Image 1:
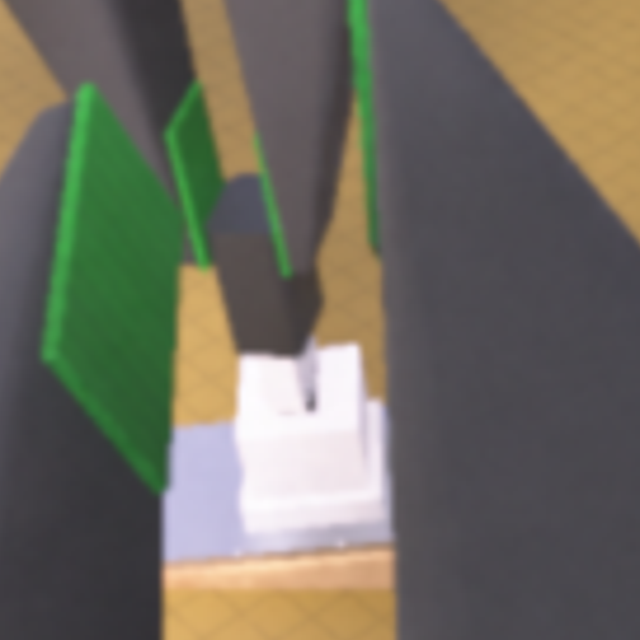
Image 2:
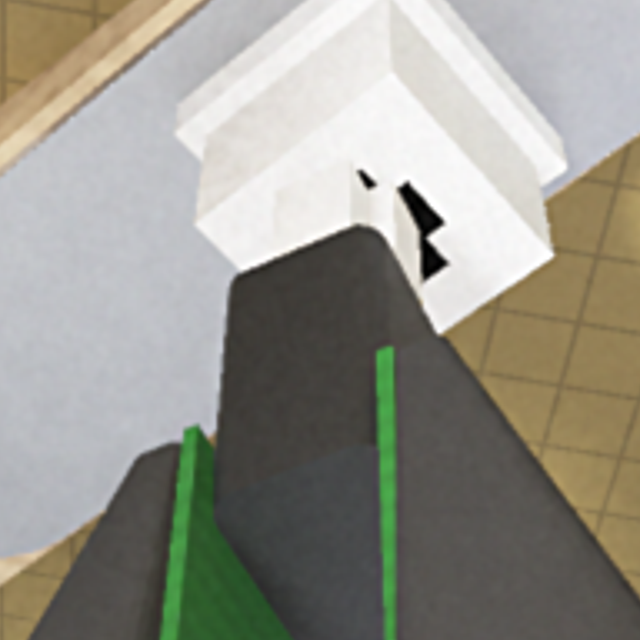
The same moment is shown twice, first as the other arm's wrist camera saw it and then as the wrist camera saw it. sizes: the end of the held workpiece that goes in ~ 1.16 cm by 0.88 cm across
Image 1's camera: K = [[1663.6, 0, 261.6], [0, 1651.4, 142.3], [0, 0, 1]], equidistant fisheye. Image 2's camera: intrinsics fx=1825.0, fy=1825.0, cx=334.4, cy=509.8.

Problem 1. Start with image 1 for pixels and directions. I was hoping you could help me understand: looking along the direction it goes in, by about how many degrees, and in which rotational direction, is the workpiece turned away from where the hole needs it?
14° clockwise
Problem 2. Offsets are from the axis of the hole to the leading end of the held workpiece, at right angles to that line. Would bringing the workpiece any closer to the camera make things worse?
Yes
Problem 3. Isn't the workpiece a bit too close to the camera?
Yes
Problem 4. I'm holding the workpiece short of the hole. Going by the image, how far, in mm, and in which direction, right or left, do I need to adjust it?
0.6 mm, right
